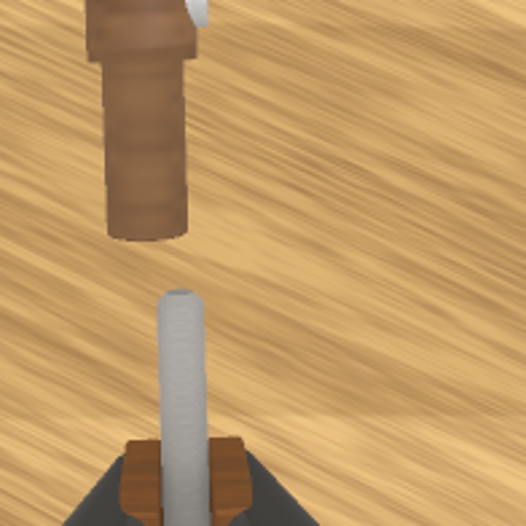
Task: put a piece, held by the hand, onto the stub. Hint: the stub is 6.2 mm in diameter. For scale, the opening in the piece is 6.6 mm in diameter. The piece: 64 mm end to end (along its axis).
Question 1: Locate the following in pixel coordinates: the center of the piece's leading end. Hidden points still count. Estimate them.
[147, 233]
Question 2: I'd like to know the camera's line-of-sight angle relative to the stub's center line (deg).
75.4 degrees
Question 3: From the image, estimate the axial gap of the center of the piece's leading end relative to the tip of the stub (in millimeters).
8 mm
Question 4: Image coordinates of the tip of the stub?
[179, 292]
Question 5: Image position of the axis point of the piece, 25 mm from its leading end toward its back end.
[141, 41]
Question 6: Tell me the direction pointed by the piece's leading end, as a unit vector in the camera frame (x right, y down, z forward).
[0.03, 1.00, 0.06]
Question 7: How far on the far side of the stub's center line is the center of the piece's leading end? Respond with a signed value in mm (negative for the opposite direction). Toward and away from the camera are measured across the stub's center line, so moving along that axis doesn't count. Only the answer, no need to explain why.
0
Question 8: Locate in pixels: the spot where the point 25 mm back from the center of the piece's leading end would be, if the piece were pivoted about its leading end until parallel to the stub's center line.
[141, 41]
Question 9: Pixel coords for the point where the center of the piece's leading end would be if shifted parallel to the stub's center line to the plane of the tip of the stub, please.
[149, 293]
